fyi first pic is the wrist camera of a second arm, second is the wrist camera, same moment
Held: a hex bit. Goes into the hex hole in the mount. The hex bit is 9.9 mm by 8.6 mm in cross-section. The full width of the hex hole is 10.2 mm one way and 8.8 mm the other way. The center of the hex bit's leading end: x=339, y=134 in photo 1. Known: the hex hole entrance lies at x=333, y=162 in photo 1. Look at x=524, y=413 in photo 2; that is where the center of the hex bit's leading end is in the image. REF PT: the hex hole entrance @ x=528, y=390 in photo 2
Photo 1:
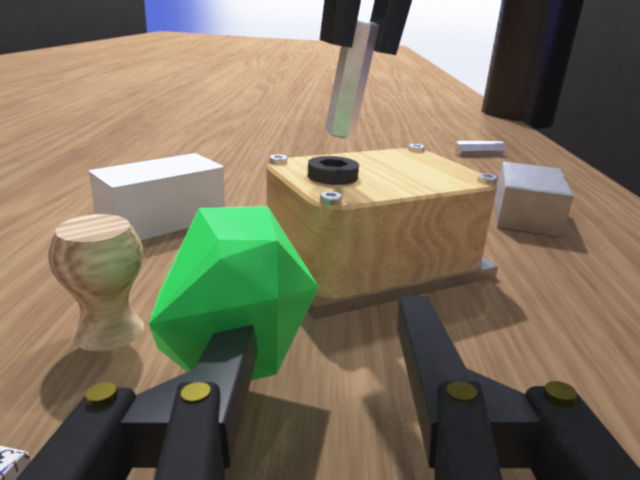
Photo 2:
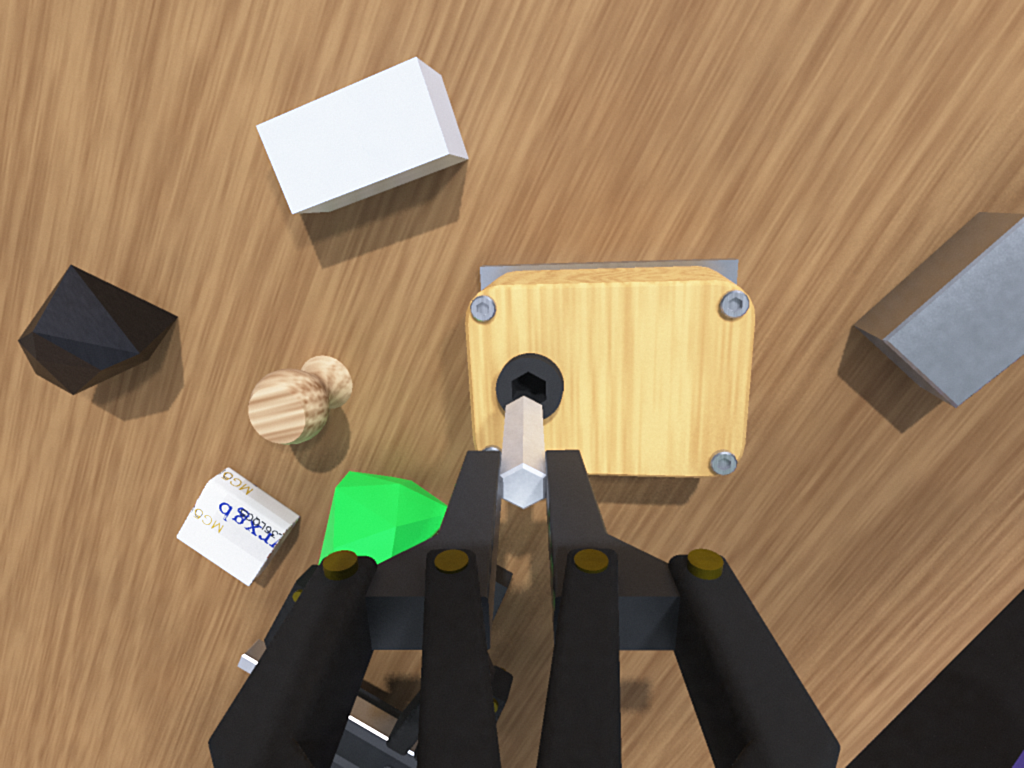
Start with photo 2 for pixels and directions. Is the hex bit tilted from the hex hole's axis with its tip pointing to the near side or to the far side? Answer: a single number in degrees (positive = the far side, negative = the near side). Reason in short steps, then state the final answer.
Tip at x=524, y=413
30 mm back along its center line: x=523, y=476
If it were straight, that would be at x=504, y=468
The difference has a component of 1.8 px to the far side
At about 4.65 px/mm, that's 1.8 / 4.65 = 0.4 mm
Its back end leans asin(0.4 / 30) = 1° that way, so its tip points to the near side
So: -1

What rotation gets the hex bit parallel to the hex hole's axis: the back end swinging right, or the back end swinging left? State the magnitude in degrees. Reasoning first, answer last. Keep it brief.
Tip at x=524, y=413
30 mm back along its center line: x=523, y=476
If it were straight, that would be at x=504, y=468
The difference has a component of 21.1 px right
At about 5.19 px/mm, that's 21.1 / 5.19 = 4.1 mm
Its back end leans asin(4.1 / 30) = 8° that way, so its tip points left
So: 8° left

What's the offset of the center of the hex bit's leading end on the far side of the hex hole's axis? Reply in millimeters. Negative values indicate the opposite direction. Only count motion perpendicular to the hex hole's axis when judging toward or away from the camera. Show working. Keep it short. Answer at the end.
Photo 2: tip at x=524, y=413, hex hole at x=528, y=390
Photo 1: tip at x=339, y=134, hex hole at x=333, y=162
Let g be the gap along the axis, d the offset away from photo 2's camera, and s the offset to the right in photo 2
s ≈ 0.9 mm
In photo 2 it looks 5.7 mm out along the axis: 0.33 g + 0.94 d - 0.01 s = 5.7
In photo 1 it looks 9.0 mm out along the axis: 0.96 g - 0.28 d + 0.03 s = 9.0
Solving: g = 10.1 mm, d = 2.5 mm
So: 2.5

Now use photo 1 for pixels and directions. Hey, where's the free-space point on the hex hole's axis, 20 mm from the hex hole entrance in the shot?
x=337, y=101

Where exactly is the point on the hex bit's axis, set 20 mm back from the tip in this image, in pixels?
x=352, y=70

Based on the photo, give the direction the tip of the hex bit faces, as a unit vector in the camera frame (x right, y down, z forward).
[-0.19, 0.89, 0.42]

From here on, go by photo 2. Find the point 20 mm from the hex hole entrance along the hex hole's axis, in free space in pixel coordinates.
x=518, y=418

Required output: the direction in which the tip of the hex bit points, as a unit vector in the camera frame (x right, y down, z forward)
[0.02, -0.36, 0.93]

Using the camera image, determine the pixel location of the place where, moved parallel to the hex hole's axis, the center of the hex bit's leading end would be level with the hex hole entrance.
x=529, y=400

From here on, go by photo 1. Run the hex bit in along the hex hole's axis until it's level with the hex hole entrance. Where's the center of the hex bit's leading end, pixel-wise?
x=337, y=165

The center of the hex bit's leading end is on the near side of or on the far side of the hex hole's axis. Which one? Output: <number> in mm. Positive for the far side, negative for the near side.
-2.3

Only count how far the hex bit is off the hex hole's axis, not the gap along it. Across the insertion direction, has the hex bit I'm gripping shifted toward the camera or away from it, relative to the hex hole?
It has shifted toward the camera.
